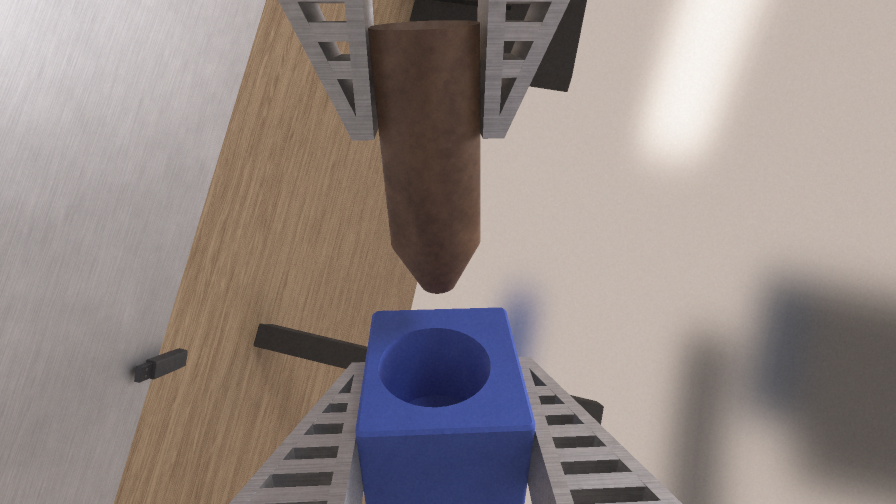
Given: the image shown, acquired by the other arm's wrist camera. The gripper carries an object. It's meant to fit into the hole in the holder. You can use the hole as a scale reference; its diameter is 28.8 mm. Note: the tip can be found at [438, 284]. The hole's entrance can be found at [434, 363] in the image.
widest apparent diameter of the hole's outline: 112 px
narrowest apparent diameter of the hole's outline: 79 px
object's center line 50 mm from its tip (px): [427, 94]
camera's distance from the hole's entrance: 12.4 cm
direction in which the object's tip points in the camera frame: [0.04, 0.87, 0.50]
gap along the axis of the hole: 13.9 mm
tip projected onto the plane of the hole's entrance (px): [438, 324]
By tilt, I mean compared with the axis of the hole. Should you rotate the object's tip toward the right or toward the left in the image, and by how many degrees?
Toward the left, 2°
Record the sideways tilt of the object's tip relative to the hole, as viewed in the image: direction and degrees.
Right, 2°
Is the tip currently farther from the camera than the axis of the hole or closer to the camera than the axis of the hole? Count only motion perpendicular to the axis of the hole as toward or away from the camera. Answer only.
farther
